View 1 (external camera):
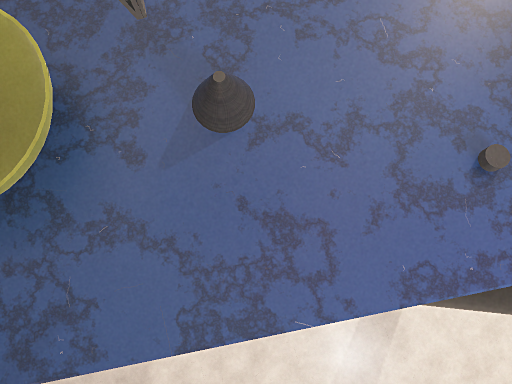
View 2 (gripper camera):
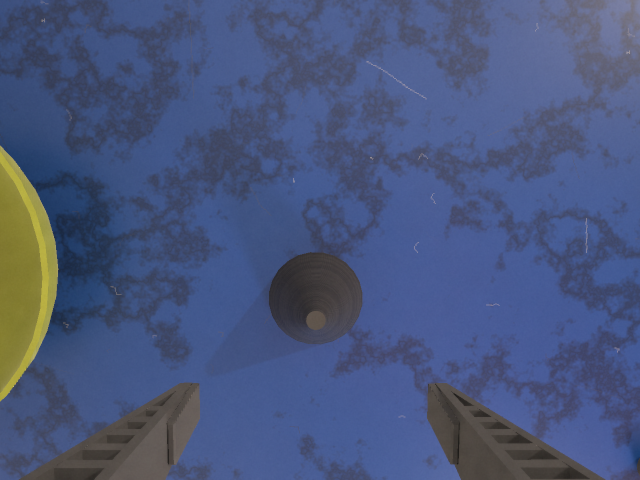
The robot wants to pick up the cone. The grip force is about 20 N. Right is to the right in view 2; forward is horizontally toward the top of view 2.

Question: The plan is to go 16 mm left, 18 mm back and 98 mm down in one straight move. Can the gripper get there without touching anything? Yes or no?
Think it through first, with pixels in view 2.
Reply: Path of the gripper's tip: [313, 400] to [283, 351]
Height above the table: 143 mm to 45 mm
Nothing is in the way.
Answer: Yes
